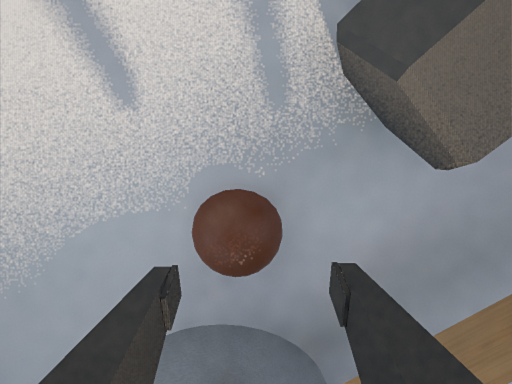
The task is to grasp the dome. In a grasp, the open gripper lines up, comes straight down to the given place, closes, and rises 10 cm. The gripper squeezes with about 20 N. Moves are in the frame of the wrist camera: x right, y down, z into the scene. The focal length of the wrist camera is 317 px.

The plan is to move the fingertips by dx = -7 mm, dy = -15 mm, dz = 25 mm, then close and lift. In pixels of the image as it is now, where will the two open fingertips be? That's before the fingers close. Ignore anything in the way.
[177, 224] and [297, 222]

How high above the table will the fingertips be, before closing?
14 mm

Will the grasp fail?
Yes.

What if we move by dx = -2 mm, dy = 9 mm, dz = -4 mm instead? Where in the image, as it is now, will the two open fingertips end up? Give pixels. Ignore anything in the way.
[170, 313] and [326, 310]

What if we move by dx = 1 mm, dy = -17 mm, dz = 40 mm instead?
[204, 218] and [312, 216]

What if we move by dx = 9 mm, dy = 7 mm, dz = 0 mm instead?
[207, 302] and [357, 299]

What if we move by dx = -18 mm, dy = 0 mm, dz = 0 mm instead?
[126, 279] and [275, 276]
